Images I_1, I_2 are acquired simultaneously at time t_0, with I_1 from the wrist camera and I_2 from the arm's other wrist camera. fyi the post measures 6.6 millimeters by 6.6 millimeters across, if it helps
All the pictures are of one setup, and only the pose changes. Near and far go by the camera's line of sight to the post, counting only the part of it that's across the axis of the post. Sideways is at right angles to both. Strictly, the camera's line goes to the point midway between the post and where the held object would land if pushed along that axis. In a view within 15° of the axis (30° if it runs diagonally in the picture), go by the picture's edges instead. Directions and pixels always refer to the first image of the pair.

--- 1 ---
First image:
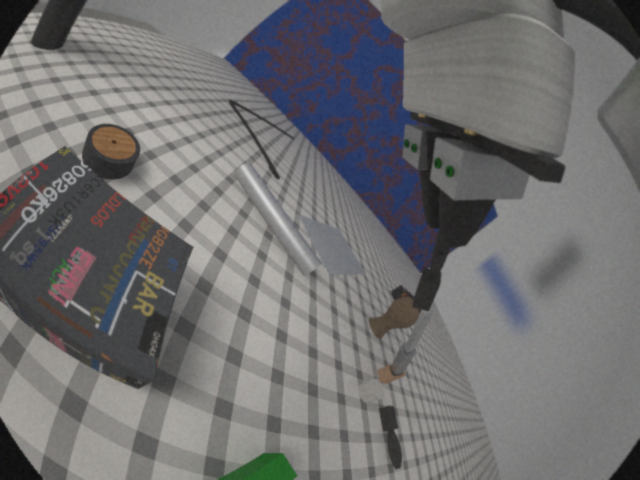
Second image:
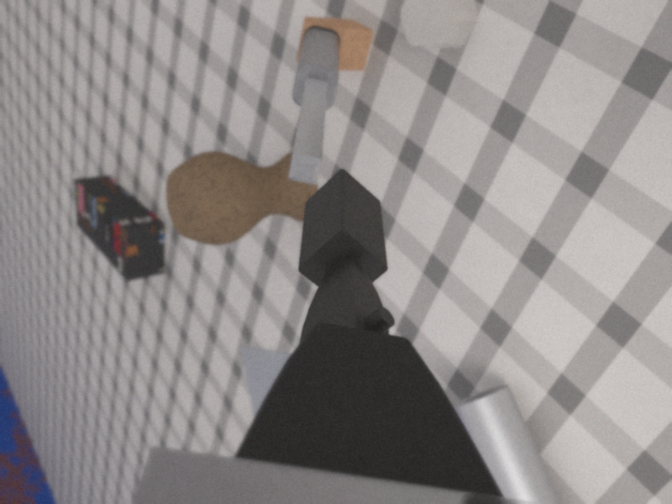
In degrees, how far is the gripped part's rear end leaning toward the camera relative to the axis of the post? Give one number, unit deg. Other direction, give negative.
0
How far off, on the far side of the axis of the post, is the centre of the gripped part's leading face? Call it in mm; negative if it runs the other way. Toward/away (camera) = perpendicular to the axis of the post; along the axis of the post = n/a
-6
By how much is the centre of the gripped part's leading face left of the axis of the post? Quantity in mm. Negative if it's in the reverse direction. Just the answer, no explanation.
6
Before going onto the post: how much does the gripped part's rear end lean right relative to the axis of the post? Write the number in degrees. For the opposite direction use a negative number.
0
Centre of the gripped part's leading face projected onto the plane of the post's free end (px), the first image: (417,313)
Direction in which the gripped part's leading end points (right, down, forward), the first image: [0.04, 0.81, 0.59]

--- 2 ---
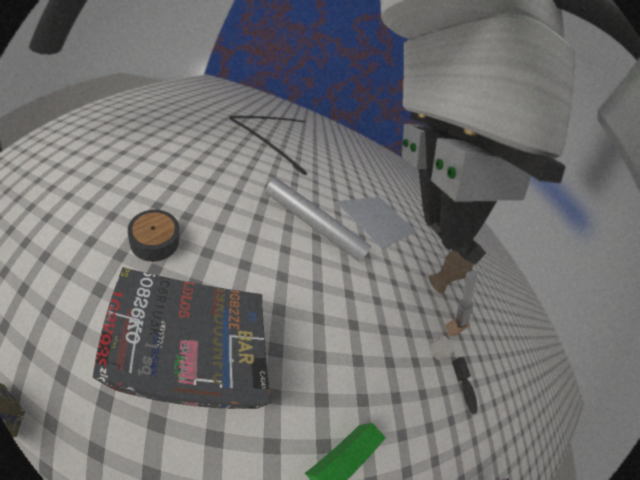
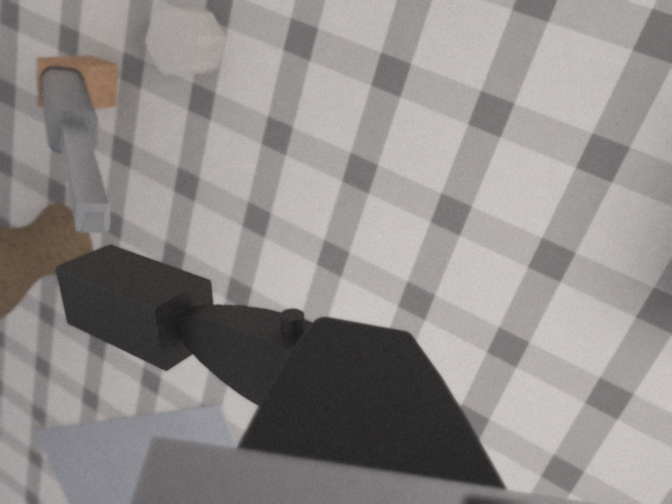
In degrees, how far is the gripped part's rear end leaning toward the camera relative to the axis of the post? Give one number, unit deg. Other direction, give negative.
27
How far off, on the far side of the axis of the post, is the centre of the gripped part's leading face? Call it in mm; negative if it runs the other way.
3
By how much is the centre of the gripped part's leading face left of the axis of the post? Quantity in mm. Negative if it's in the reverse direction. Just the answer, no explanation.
-1
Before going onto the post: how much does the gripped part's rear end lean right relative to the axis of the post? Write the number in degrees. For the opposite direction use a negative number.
-18
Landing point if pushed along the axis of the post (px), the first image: (473,270)
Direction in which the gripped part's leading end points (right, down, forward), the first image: [0.79, 0.22, 0.57]

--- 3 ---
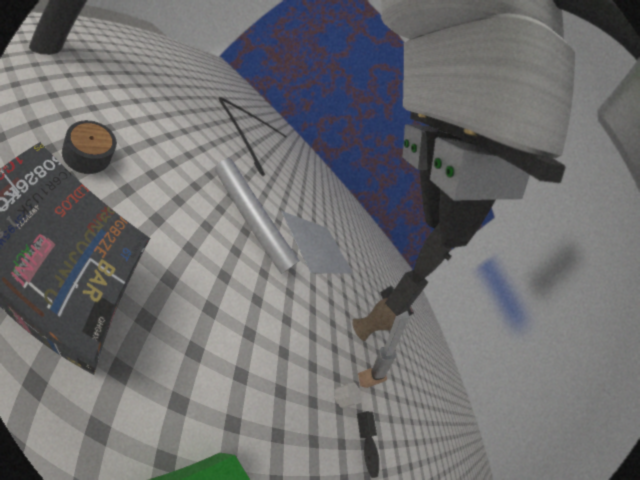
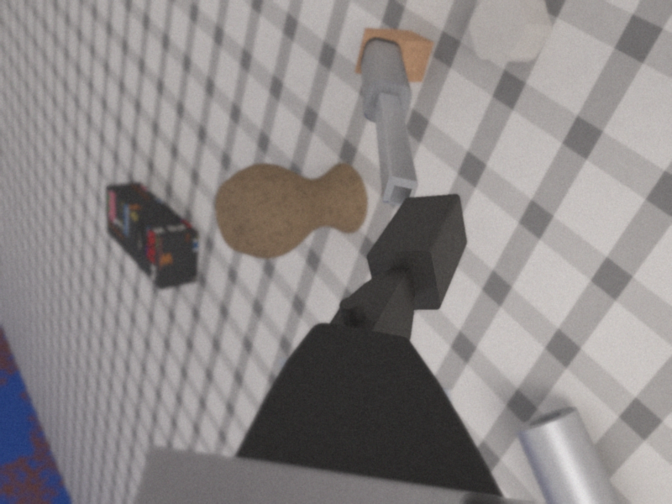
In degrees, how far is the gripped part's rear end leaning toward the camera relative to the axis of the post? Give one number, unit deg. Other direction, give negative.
-13
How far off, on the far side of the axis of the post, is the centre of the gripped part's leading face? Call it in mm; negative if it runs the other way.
-4
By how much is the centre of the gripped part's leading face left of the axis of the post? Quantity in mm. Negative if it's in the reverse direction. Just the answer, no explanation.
6
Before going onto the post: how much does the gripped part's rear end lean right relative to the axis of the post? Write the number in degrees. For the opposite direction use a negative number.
15
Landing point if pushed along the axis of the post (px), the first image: (393,314)
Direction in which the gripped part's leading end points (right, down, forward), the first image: [-0.31, 0.81, 0.50]
